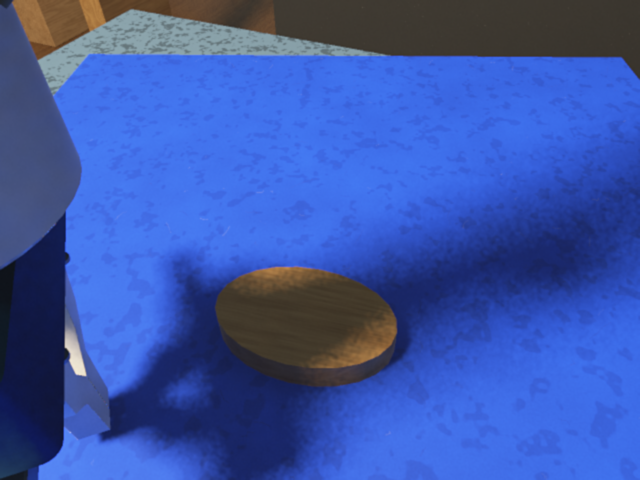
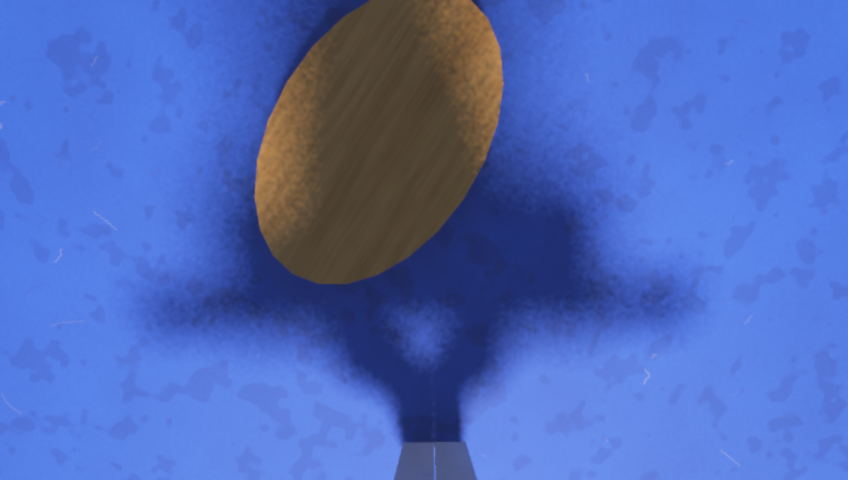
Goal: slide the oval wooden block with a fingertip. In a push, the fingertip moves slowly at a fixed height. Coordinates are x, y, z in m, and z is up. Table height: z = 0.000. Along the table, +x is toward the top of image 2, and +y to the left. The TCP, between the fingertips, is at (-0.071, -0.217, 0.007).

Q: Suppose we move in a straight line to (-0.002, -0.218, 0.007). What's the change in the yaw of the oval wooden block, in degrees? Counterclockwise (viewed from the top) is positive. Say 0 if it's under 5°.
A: 10
